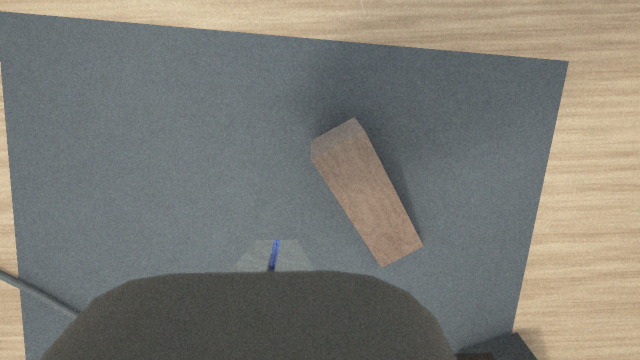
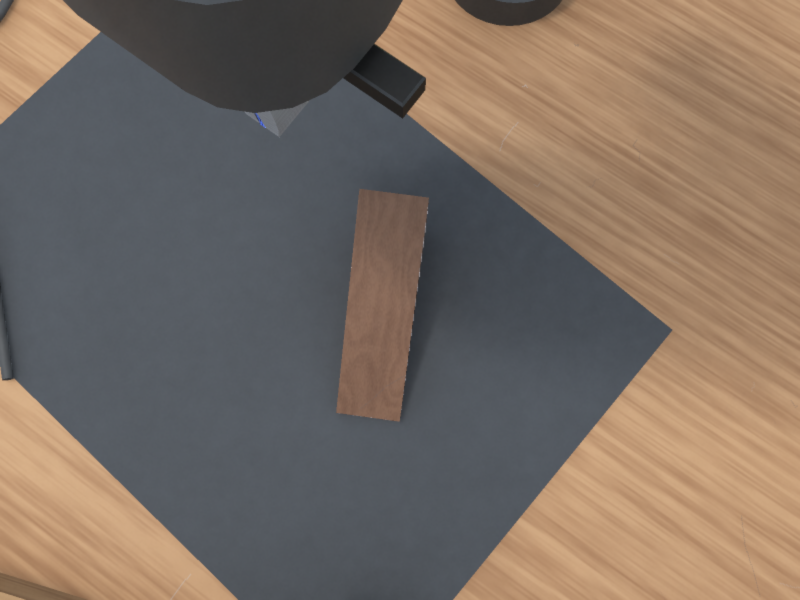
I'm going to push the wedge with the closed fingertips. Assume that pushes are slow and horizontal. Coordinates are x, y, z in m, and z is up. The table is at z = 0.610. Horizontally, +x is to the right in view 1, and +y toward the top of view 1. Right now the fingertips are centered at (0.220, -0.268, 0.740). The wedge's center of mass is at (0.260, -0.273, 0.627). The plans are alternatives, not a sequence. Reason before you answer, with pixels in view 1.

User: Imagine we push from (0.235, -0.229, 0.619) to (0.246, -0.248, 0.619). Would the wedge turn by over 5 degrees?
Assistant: Center of mass: (361, 183)
Path: (317, 102) to (335, 136)
The line of the push goes through the center of mass.
That leaves almost no lever to turn it.
Answer: No.

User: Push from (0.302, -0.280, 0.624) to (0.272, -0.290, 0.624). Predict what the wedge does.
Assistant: Center of mass: (361, 183)
Path: (434, 192) to (380, 209)
Looking along the push, its line passes 0.020 m left of the center of mass.
Pushing on the left turns it clockwise.
Answer: It slides, and turns clockwise by about 25° (seen from above).

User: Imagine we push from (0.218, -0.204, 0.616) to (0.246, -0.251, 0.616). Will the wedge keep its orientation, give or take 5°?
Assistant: Center of mass: (361, 183)
Path: (284, 55) to (335, 140)
The line of the push goes through the center of mass.
That leaves almost no lever to turn it.
Answer: Yes

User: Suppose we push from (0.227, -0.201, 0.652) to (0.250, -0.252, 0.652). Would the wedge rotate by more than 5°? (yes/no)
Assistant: Center of mass: (361, 183)
Path: (300, 48) to (348, 156)
The line of the push goes through the center of mass.
That leaves almost no lever to turn it.
Answer: no
